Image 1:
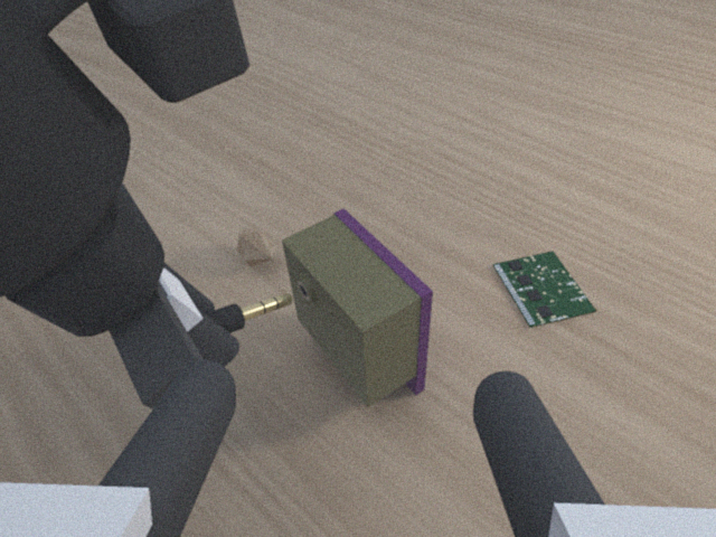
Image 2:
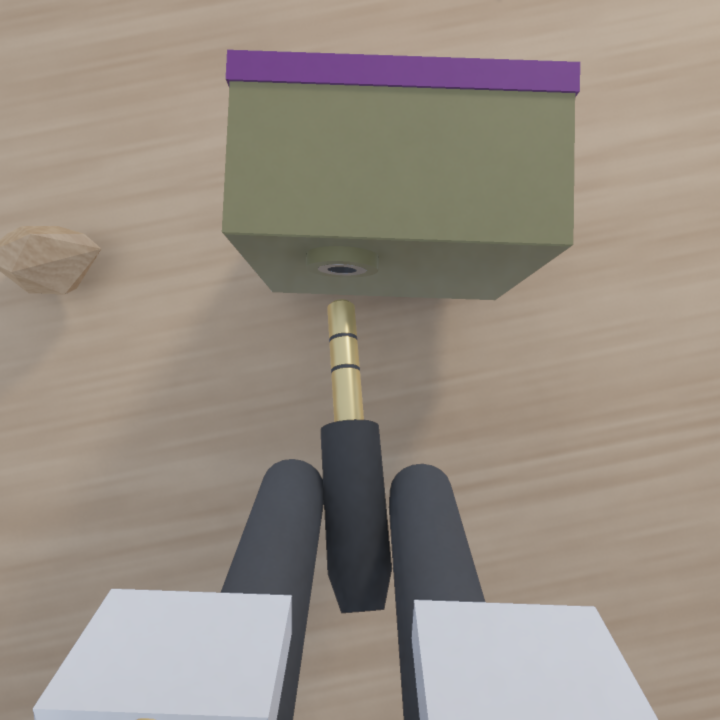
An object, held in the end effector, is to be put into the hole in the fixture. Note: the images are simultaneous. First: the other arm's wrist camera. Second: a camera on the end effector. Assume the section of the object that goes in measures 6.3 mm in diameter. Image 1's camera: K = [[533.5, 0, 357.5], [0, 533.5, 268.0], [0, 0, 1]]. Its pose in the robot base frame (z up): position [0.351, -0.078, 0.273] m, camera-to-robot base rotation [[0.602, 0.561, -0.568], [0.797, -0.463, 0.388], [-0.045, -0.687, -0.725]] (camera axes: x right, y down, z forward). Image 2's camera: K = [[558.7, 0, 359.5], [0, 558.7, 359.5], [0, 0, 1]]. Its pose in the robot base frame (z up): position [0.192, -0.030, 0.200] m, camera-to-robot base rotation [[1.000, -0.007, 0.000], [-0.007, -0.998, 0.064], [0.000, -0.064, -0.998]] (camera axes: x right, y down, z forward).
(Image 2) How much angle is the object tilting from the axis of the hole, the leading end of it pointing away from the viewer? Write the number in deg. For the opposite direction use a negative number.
20.2
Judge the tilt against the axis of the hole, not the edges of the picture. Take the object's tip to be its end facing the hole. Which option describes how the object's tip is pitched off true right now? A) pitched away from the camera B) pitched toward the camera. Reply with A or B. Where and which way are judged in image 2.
A
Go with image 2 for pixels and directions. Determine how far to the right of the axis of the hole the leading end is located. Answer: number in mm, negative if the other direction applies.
0.0
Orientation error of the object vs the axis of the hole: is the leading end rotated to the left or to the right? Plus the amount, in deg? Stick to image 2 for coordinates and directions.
5.5° left
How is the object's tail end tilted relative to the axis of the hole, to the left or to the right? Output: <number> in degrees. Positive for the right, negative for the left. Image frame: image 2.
5.5
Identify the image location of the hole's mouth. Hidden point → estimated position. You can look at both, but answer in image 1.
(303, 290)
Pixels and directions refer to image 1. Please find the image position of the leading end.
(289, 298)
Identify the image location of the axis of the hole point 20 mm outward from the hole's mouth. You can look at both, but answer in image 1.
(268, 309)
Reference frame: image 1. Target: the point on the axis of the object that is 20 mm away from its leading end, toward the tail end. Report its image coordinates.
(255, 310)
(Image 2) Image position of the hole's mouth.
(342, 269)
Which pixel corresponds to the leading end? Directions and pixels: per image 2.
(340, 303)
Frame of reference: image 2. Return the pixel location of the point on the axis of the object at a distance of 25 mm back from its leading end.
(348, 405)
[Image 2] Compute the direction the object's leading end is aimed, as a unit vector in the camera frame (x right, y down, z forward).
[-0.08, -0.91, 0.40]
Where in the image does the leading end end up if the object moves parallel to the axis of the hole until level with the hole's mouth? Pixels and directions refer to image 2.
(342, 269)
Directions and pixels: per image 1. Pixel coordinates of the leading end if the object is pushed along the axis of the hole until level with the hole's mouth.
(303, 291)
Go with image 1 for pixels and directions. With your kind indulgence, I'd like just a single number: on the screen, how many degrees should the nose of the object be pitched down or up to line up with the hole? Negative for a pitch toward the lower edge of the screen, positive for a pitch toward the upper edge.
+7.5°
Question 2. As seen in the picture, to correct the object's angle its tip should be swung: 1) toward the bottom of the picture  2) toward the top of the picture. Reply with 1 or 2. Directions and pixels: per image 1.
2
